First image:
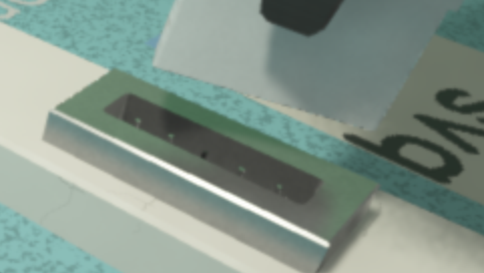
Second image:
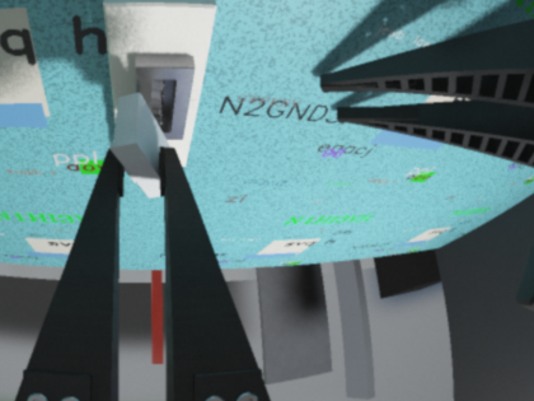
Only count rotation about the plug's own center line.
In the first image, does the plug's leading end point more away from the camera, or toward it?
Away
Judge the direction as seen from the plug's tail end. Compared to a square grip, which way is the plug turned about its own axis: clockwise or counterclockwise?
Counterclockwise
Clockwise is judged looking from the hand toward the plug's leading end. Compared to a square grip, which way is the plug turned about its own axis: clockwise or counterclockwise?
Counterclockwise
